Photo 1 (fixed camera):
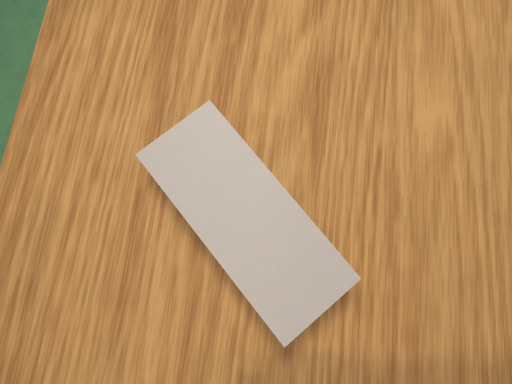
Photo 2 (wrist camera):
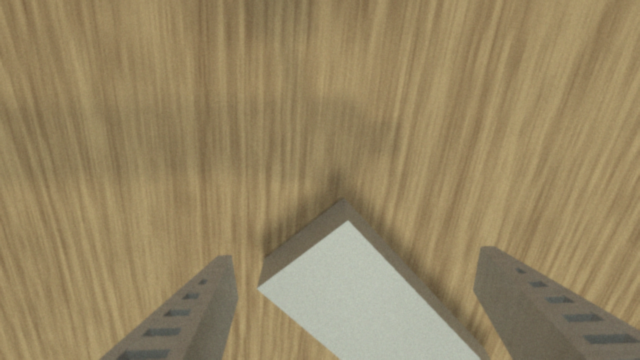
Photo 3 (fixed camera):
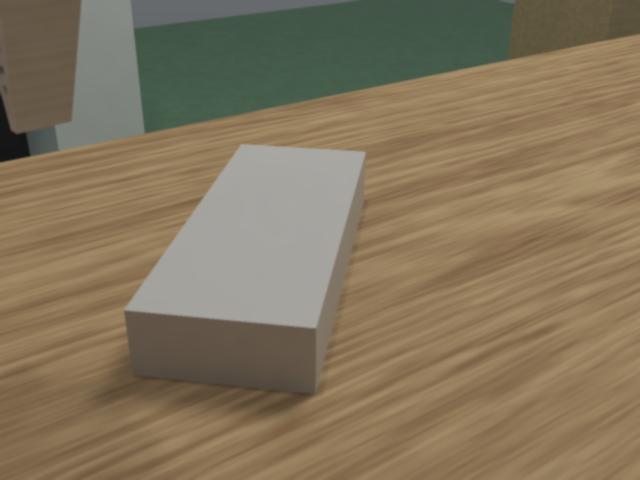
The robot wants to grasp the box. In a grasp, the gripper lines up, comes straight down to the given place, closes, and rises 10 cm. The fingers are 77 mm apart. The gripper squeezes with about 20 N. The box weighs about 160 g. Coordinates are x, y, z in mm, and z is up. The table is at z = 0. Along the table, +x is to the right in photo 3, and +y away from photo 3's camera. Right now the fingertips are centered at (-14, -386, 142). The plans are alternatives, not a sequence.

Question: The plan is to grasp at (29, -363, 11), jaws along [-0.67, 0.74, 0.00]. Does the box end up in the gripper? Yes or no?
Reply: No

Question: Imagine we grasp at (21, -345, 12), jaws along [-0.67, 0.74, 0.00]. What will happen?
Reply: It slips out as the fingers close.

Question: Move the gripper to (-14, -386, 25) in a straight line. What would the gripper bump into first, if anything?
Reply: Nothing
